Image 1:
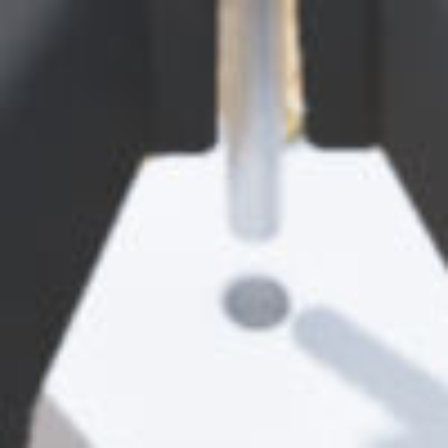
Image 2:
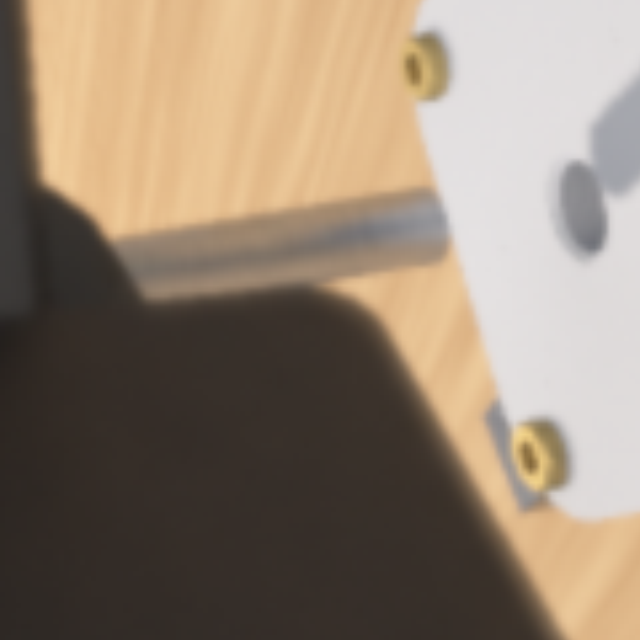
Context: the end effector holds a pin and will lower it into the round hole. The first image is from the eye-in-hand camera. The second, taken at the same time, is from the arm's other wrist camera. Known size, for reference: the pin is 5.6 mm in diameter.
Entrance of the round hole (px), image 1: (257, 298)
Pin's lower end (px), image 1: (255, 219)
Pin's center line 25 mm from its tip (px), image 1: (252, 23)
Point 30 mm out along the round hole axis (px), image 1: (247, 77)
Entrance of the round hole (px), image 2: (576, 208)
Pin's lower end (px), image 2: (431, 224)
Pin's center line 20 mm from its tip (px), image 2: (156, 270)
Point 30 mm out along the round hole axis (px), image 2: (161, 286)
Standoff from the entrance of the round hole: 0.99 cm
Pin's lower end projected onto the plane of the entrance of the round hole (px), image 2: (565, 199)
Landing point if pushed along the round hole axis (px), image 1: (258, 286)

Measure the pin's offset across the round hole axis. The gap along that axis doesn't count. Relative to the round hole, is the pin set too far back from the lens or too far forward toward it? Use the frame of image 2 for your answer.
Too far back from the lens, 1.2 mm.

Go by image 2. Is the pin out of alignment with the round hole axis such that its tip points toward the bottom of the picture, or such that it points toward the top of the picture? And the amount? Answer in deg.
Down, 1 deg

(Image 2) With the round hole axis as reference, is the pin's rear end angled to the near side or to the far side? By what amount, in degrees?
Near side, 1 deg

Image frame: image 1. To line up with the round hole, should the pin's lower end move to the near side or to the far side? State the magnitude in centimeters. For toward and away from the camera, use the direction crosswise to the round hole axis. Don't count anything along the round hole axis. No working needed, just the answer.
Near side, 0.14 cm

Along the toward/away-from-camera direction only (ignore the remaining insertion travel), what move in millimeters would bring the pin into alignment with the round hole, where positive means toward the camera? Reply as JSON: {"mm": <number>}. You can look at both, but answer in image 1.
{"mm": 1.4}

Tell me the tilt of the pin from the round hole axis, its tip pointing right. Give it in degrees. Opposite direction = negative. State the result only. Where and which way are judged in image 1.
-1
